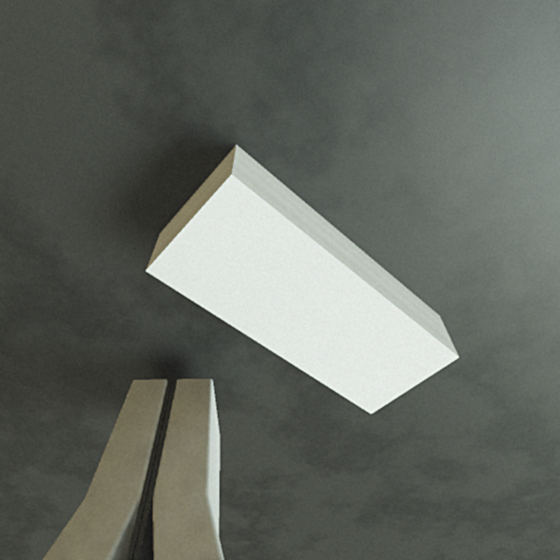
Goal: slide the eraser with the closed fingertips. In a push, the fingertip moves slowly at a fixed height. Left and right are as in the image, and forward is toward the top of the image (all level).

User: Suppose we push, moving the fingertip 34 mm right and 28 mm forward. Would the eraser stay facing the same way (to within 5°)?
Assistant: No.
